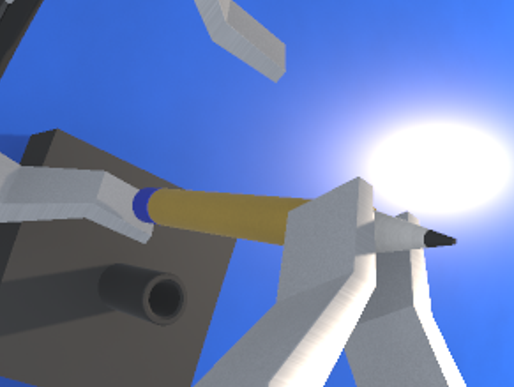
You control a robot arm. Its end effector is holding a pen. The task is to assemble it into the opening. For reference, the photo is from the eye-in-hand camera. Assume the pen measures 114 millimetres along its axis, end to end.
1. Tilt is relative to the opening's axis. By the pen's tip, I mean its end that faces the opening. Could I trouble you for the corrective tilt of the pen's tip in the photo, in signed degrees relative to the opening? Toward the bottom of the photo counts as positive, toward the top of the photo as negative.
+2.2°
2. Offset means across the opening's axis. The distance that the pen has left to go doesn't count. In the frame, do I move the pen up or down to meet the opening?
down
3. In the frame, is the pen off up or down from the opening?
up
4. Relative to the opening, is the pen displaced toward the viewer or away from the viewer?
Toward the viewer
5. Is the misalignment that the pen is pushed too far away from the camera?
No
